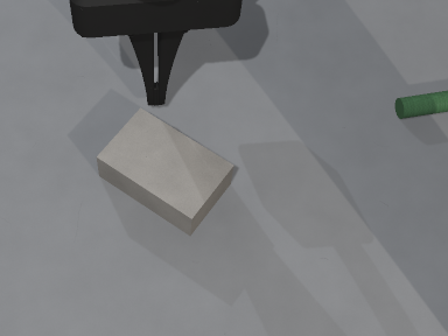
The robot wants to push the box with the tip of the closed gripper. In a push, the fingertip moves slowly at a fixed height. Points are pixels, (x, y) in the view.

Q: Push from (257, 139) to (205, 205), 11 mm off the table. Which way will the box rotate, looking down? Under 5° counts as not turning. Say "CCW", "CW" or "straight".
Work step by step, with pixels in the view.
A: In the view, it goes mostly down.
The center of mass is at (164, 170).
The push's line passes right of the center of mass.
Pushing down, right of the center of mass, turns it clockwise.
Answer: CW
